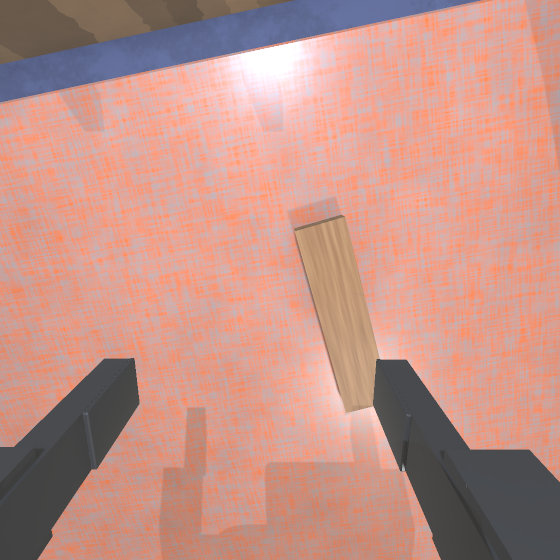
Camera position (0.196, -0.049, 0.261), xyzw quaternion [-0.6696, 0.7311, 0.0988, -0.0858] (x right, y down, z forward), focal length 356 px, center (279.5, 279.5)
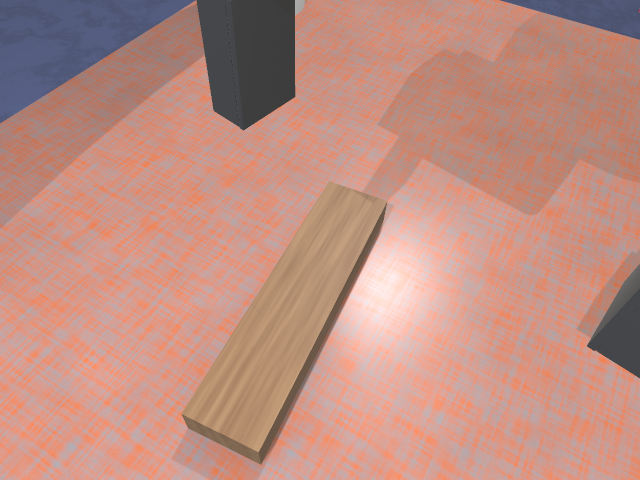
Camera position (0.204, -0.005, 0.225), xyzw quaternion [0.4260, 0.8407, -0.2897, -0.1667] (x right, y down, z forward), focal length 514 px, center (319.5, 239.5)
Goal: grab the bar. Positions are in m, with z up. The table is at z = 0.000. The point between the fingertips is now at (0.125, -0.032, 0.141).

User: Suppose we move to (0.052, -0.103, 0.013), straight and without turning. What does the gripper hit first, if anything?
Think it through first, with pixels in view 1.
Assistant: Path of the gripper's tip: (255, 381) to (368, 369)
Height above the table: 0.141 m to 0.013 m
Nothing is in the way.
Answer: Nothing

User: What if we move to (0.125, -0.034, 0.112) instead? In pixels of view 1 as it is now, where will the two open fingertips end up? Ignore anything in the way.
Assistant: (164, 347) and (361, 348)
